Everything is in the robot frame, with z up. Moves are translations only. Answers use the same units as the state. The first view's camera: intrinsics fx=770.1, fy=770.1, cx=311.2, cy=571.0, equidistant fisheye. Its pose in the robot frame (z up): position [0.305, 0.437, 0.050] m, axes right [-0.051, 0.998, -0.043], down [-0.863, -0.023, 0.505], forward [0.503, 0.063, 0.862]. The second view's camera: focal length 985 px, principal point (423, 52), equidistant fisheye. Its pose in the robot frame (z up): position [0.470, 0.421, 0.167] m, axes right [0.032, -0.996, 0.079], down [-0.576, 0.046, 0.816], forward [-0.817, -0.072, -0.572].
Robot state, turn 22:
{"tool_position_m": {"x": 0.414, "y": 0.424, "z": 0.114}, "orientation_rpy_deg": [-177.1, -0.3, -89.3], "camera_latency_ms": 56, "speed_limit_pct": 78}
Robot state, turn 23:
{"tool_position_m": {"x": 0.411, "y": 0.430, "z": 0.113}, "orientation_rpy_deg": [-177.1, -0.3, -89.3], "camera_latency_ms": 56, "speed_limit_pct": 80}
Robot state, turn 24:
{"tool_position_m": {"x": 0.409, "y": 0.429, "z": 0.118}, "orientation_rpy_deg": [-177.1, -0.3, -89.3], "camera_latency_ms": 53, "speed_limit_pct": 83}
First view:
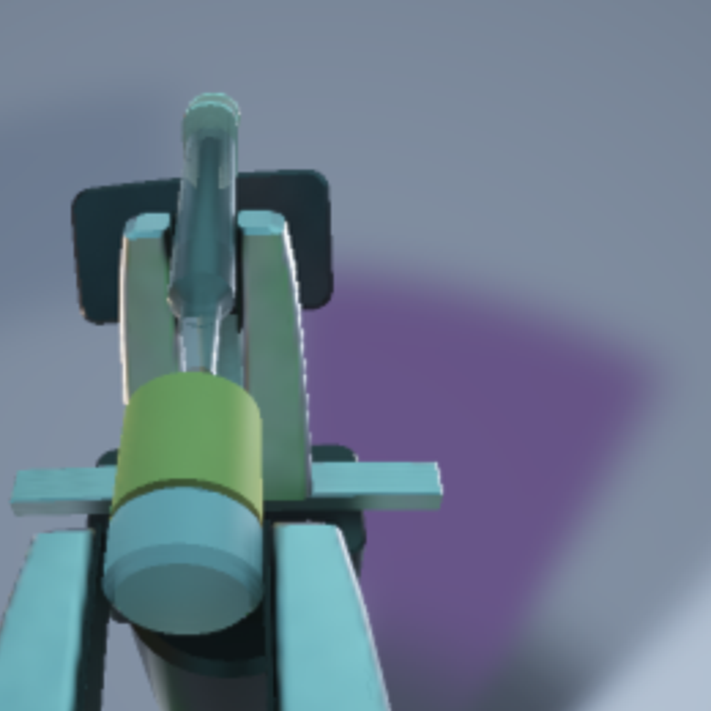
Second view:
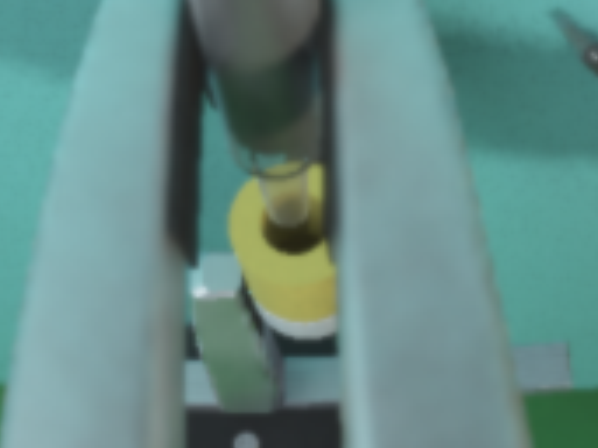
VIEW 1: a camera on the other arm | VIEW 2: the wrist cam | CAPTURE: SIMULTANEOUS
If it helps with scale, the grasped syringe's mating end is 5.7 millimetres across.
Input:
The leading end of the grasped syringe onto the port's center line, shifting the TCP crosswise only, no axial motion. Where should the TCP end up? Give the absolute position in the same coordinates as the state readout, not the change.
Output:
{"x": 0.409, "y": 0.429, "z": 0.116}

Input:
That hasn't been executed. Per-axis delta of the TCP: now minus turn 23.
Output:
{"x": -0.002, "y": -0.001, "z": 0.005}

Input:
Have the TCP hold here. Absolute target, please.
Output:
{"x": 0.409, "y": 0.429, "z": 0.118}

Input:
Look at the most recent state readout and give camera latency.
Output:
53 ms
